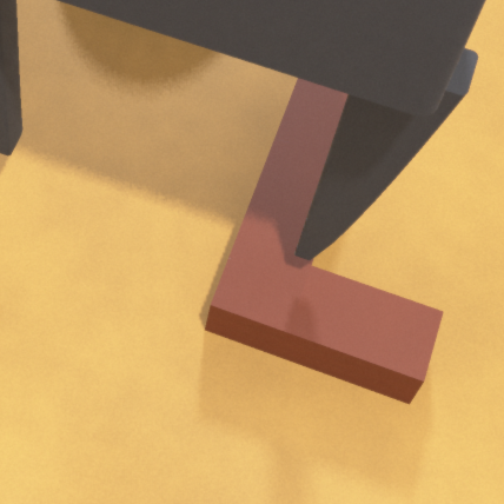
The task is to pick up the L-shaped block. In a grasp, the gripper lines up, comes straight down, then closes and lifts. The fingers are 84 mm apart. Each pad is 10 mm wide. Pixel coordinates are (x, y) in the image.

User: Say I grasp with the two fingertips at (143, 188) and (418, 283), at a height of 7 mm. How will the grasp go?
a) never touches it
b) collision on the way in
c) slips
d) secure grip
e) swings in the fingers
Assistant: d
